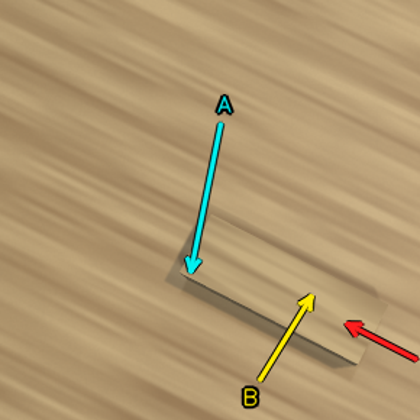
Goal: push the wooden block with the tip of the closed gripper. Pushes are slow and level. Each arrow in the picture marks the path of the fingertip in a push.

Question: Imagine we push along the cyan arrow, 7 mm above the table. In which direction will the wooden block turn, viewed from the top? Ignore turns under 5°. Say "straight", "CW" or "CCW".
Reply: CCW
